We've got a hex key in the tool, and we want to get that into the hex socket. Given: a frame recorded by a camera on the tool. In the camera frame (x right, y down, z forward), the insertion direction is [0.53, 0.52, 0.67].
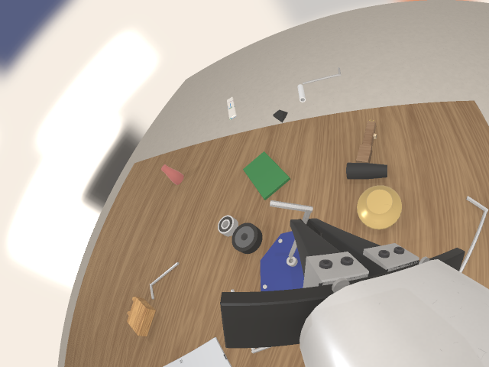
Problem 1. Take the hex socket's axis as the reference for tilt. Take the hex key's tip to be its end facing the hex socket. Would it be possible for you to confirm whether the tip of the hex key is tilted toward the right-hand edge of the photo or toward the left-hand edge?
It is tilted toward the left-hand edge.
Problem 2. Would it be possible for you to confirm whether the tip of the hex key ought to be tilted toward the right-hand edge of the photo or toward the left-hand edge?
It ought to be tilted toward the right-hand edge.
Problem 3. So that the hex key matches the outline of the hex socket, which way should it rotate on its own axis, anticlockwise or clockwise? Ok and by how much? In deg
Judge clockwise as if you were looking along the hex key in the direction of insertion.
Can't tell exactly from this view: somewhere between 19° clockwise and 38° anticlockwise. I'd look again from closer, or from another side.
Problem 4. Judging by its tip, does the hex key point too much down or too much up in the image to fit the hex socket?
down
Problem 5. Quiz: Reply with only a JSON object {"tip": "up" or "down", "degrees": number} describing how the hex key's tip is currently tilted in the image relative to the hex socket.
{"tip": "down", "degrees": 7}
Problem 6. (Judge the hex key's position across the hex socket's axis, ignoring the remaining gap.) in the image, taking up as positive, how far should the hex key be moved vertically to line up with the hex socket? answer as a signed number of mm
-3 mm
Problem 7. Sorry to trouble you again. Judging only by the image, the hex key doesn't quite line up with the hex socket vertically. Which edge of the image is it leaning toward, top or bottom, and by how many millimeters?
Top, 3 mm
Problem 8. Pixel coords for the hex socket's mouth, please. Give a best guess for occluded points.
[290, 260]
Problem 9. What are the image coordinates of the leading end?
[290, 256]
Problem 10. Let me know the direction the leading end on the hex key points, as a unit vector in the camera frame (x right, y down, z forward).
[0.01, 0.70, 0.71]
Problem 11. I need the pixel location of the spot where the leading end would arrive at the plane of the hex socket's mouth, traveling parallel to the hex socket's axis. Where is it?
[292, 257]
